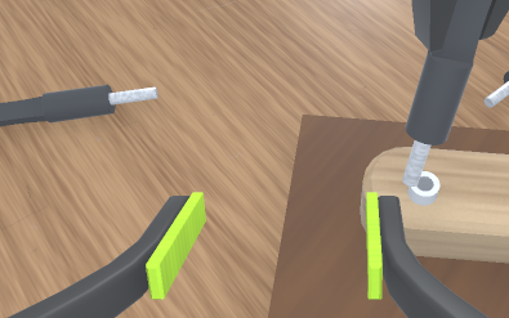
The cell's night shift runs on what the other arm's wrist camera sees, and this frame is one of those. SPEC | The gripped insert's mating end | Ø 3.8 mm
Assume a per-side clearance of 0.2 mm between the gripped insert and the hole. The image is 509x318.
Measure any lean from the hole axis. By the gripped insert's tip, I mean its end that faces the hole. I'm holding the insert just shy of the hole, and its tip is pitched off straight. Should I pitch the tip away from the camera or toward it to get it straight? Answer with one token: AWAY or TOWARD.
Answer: AWAY
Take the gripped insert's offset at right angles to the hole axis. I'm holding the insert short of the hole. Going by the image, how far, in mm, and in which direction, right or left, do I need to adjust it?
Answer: 3.4 mm, right
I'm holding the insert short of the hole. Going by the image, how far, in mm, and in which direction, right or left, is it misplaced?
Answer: 3.4 mm, left
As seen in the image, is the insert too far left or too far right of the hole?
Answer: Too far left
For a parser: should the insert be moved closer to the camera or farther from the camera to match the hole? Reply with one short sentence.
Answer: It should be moved farther from the camera.
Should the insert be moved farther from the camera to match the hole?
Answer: Yes
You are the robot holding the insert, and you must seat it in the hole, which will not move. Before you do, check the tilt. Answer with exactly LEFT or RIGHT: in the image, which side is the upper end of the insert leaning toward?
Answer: RIGHT
